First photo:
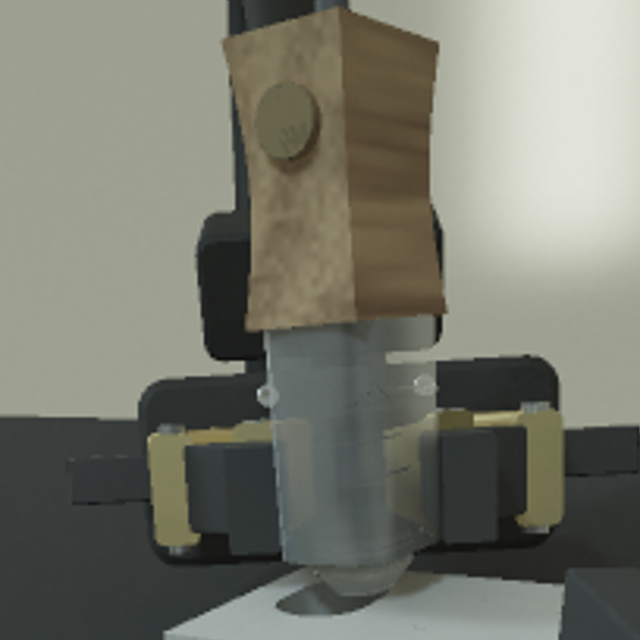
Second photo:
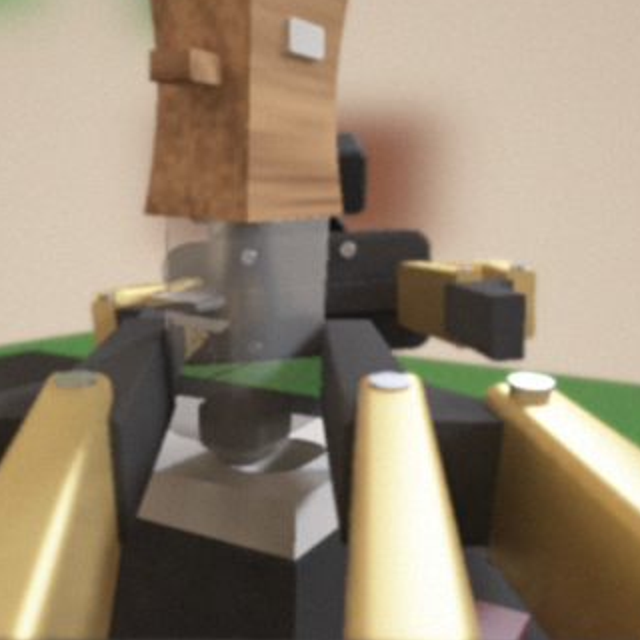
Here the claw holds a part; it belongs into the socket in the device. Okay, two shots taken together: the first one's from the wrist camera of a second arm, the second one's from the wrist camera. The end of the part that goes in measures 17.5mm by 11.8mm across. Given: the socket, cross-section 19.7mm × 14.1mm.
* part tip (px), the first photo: [365, 588]
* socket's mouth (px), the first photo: [333, 597]
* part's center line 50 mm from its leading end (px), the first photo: [345, 228]
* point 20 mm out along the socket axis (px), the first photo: [326, 461]
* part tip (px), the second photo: [245, 455]
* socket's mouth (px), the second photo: [275, 453]
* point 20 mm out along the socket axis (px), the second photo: [277, 334]
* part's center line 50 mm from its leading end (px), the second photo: [251, 126]
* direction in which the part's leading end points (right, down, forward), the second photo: [-0.03, 0.95, 0.32]
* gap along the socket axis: 0 mm
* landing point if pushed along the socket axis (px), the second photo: [245, 457]
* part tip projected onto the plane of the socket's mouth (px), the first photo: [365, 591]

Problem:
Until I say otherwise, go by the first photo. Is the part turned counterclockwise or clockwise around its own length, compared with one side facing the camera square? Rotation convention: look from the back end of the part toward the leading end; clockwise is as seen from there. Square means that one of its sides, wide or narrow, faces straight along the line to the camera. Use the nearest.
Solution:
clockwise

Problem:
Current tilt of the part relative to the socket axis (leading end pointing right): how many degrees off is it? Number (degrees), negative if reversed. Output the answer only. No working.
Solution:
1.1

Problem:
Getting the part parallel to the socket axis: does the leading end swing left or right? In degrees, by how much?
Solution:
left, 1.1°

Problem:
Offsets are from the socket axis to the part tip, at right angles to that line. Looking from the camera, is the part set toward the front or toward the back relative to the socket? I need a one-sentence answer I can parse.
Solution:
It is set toward the back.

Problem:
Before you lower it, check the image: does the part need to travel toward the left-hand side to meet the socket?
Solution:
Yes

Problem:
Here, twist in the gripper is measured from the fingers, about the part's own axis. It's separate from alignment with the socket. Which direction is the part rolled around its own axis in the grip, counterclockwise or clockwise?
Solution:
clockwise

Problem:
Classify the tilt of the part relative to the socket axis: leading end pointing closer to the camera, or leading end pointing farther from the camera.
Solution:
closer

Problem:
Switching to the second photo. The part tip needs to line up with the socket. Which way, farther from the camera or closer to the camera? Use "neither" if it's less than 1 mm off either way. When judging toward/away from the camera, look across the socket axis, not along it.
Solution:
farther

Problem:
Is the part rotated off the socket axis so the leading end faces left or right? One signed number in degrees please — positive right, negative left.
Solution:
-1.0
